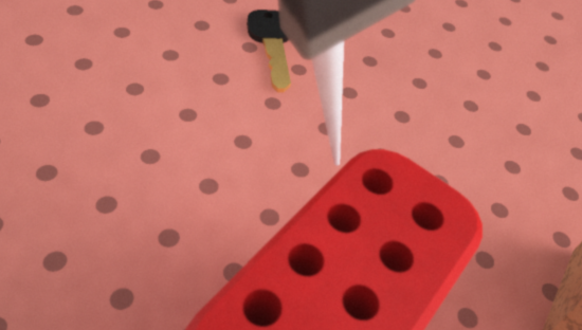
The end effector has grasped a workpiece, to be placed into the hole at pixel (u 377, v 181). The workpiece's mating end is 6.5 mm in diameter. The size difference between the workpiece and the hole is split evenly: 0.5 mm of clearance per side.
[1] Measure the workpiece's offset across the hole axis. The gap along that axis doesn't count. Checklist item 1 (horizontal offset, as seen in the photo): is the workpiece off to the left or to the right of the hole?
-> Left
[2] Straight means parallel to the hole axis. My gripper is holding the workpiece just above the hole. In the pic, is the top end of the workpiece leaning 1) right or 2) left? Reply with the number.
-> 2
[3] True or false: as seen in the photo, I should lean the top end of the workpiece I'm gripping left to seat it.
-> False
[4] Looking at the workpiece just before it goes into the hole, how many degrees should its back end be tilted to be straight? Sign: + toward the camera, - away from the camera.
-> -16°
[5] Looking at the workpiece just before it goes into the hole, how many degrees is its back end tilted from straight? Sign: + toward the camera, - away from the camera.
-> +16°
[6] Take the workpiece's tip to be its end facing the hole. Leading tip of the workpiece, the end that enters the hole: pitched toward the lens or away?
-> Away
